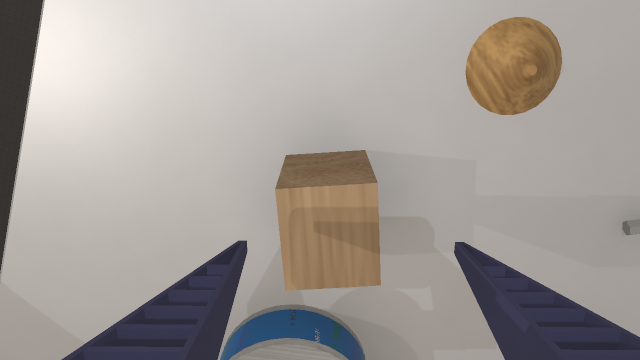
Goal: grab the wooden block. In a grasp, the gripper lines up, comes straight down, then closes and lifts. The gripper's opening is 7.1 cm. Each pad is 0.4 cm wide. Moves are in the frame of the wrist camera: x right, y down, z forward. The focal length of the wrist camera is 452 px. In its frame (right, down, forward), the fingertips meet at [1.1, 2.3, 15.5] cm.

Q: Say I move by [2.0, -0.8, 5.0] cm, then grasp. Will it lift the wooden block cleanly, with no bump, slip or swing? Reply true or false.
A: false

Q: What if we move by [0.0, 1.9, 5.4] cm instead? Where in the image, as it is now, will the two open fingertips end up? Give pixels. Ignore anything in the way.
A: [265, 269] and [419, 270]

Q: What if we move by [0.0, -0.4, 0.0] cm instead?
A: [247, 235] and [454, 237]

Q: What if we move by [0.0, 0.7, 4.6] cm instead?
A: [263, 246] and [423, 247]

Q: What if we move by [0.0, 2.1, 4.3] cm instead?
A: [262, 278] and [425, 279]
